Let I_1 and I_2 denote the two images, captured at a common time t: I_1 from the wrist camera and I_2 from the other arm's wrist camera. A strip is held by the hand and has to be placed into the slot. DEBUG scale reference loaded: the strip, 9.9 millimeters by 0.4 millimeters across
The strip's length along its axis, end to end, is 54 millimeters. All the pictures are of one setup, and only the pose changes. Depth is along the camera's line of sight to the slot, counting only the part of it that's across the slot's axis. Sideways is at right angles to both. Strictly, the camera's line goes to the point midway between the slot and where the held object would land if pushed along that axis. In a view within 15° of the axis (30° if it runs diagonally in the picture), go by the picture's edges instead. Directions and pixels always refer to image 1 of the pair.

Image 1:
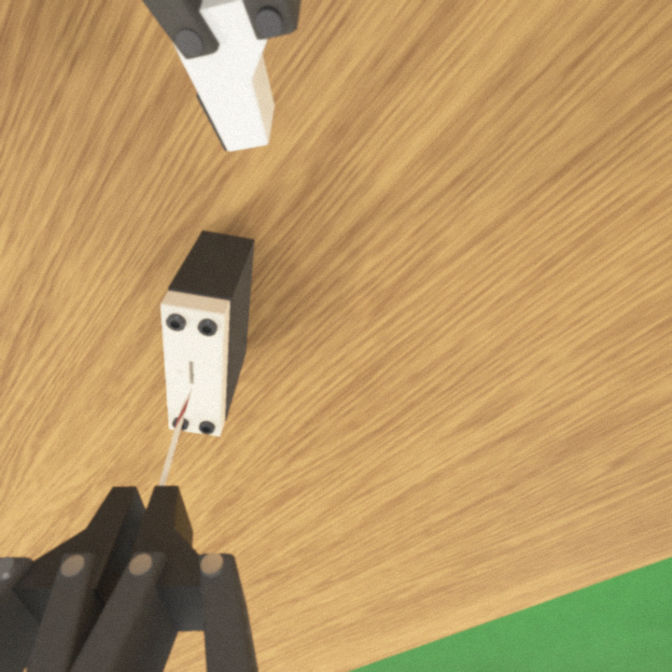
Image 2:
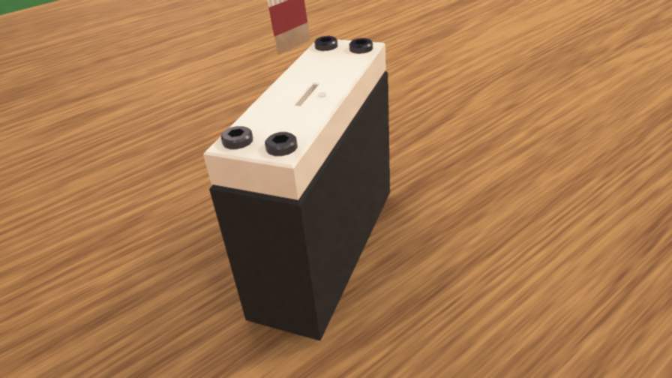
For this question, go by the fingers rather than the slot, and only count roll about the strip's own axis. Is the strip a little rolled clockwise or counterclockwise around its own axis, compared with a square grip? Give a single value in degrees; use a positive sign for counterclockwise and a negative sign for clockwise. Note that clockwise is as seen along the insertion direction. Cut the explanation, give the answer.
-31

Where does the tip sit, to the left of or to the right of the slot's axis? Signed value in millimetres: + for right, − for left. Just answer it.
1.6

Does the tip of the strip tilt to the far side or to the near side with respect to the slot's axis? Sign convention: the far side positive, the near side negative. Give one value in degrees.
-2

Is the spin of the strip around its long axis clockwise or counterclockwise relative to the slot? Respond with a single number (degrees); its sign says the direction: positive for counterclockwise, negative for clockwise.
-20
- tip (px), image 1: (186, 396)
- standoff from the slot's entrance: 11.1 mm

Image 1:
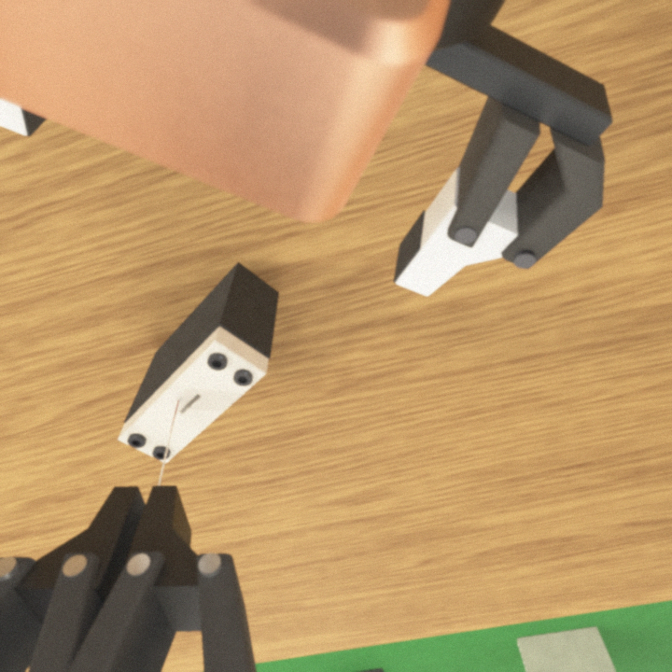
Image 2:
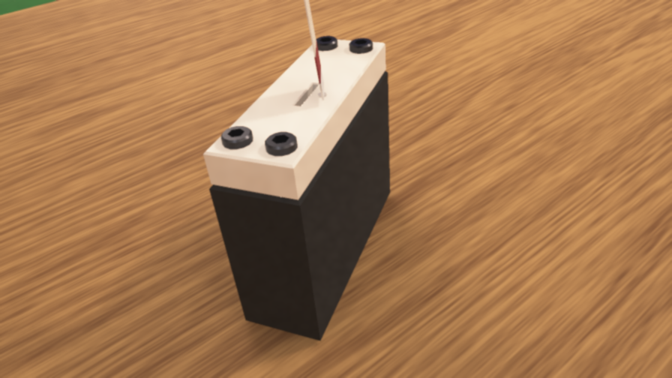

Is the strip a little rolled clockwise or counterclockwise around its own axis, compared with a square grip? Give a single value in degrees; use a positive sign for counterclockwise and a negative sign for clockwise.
-22

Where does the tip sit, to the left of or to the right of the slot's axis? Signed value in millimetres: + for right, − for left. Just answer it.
-3.9

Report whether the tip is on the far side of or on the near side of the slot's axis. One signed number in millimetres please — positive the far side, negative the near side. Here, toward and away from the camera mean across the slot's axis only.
-1.4

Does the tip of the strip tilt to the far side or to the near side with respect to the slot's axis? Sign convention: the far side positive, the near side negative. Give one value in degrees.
-2

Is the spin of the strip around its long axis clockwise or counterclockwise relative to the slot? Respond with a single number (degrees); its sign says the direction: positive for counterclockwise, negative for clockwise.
22
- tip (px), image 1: (178, 400)
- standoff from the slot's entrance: 1.1 mm

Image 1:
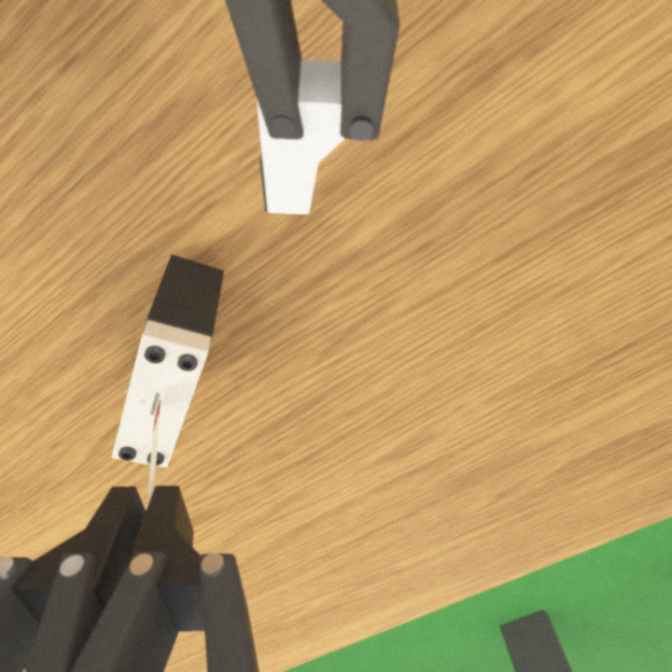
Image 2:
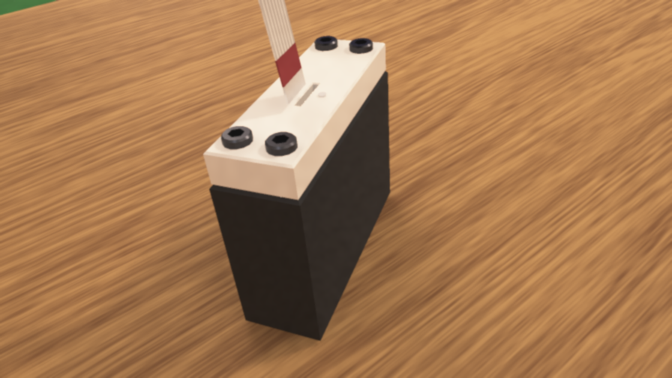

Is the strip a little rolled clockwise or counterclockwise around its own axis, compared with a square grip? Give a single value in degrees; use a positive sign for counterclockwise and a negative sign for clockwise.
-24

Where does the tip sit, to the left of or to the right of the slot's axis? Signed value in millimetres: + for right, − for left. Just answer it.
0.7

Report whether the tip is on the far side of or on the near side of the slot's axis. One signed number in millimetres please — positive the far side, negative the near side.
-3.6

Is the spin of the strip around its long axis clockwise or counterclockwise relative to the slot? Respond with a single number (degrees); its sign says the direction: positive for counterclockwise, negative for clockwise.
1
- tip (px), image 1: (158, 401)
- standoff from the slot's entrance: 1.8 mm

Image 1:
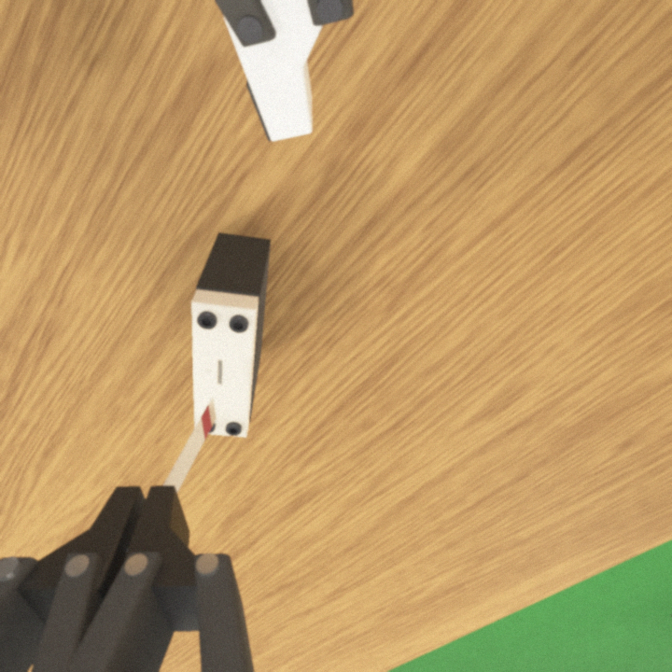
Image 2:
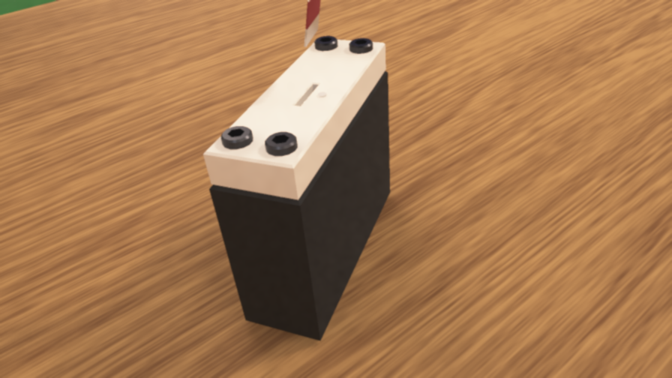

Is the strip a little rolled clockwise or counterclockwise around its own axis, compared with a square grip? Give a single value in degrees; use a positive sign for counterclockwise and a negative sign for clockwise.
-3

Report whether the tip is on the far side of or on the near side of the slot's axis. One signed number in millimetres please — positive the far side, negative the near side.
5.8

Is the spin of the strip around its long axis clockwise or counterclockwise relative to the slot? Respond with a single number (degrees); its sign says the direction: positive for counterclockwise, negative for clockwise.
7
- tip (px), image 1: (214, 407)
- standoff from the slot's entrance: 11.0 mm
